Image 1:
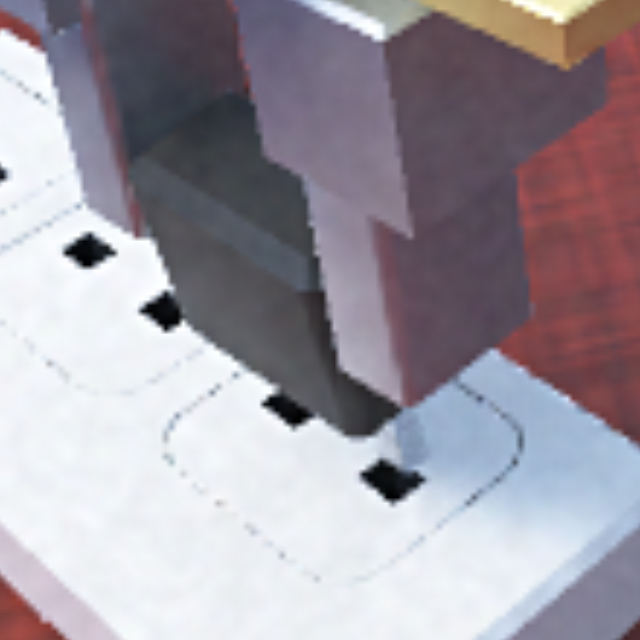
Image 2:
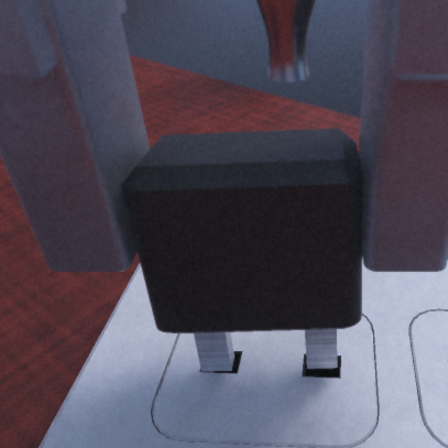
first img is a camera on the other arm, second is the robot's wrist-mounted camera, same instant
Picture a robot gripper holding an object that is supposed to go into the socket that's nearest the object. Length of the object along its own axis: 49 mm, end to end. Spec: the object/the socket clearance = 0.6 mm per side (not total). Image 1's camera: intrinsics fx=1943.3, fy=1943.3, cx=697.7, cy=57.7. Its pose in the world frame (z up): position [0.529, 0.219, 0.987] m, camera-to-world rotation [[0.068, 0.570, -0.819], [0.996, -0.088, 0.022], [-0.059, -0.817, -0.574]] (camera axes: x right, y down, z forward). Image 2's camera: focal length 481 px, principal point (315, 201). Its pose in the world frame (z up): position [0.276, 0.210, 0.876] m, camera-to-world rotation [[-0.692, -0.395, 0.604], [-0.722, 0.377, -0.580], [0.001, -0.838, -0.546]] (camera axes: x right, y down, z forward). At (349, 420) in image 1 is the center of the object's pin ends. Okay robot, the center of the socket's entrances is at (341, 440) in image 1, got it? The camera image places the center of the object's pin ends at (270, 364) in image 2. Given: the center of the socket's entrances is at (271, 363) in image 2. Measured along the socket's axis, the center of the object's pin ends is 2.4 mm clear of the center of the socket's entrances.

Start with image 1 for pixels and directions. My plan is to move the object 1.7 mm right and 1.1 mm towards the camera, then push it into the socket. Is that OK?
Not yet. That move goes the wrong way. Swing the object's upper end 4 degrees right and 5 degrees away from the camera, pivoting on its leading end. Roll it 3 degrees clockwise, as seen from its upper end. Shift the object 1.7 mm left and 1.1 mm towards the camera. Then slide it straight in.

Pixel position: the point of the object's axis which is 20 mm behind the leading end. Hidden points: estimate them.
(318, 325)

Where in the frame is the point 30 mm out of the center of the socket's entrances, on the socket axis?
(304, 280)

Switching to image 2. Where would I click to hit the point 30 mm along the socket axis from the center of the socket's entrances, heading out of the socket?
(263, 257)

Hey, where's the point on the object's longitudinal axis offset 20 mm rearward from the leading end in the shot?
(261, 288)

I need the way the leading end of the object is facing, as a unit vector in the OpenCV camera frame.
[0.04, 0.89, 0.46]

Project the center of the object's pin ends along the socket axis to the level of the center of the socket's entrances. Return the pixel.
(270, 371)

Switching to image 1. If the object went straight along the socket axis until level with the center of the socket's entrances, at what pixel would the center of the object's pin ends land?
(352, 432)
